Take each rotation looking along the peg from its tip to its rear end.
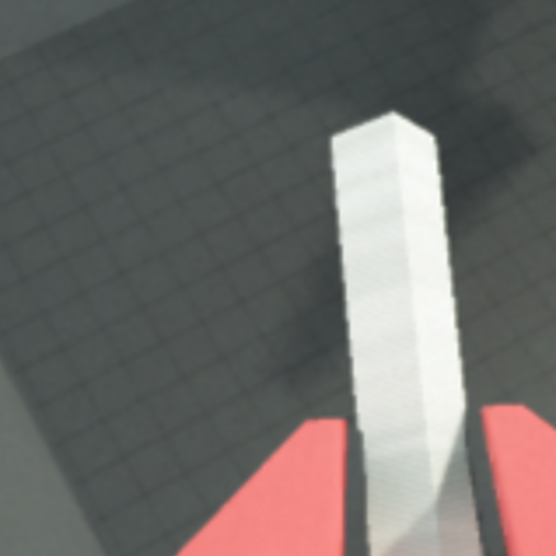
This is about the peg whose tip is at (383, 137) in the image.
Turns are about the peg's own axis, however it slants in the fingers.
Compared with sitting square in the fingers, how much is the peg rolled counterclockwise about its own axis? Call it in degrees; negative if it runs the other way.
-32
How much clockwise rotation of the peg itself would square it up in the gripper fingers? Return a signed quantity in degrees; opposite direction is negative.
-32
